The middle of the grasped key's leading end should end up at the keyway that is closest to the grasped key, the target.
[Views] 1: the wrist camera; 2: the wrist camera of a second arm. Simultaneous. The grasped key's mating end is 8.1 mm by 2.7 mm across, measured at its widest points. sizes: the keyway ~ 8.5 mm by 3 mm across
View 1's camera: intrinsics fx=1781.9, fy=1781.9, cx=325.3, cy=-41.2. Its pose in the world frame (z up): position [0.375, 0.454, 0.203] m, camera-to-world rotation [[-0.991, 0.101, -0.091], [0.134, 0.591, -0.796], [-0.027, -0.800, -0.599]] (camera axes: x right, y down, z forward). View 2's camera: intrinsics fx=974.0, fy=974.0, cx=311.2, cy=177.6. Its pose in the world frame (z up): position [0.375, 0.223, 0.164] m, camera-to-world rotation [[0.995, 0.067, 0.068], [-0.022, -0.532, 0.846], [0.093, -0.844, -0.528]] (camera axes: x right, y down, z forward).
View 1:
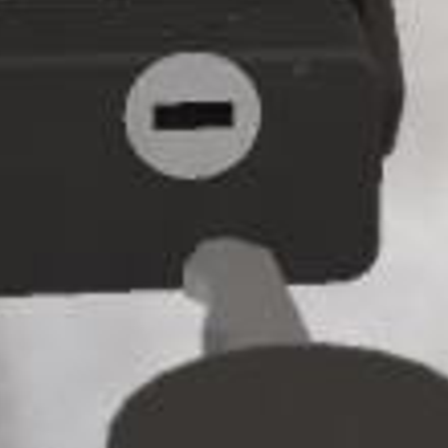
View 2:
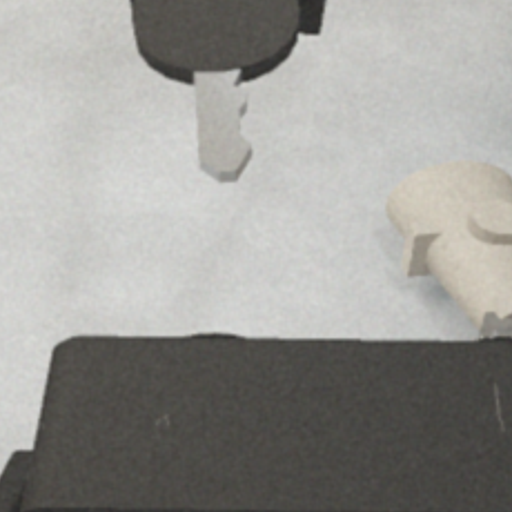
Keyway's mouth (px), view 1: (192, 115)
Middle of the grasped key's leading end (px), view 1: (217, 252)
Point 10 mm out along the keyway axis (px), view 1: (197, 153)
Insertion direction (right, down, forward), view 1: [-0.12, -0.29, 0.95]
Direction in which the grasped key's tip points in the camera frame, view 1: [-0.24, -0.29, 0.93]
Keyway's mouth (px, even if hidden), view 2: (218, 360)
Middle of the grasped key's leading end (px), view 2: (227, 177)
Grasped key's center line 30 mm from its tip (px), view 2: (217, 35)
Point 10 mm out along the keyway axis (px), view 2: (223, 291)
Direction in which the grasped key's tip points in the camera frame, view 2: [0.11, 0.78, -0.62]
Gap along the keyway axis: 30.1 mm
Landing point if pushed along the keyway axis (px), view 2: (212, 363)
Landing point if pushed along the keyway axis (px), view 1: (200, 124)

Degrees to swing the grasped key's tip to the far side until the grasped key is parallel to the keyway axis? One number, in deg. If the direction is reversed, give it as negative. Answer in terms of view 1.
+1

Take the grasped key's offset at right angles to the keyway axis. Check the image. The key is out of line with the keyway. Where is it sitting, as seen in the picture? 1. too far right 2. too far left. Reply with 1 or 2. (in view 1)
1

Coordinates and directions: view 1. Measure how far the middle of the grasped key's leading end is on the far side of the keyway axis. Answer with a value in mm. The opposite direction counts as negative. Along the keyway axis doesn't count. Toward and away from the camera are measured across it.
+1.1

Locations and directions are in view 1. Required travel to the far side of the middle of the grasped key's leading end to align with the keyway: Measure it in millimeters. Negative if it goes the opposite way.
-1.1

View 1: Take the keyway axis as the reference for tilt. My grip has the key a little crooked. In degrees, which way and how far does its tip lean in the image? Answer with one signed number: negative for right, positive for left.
7°

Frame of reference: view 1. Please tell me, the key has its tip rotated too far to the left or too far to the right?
Too far to the left.
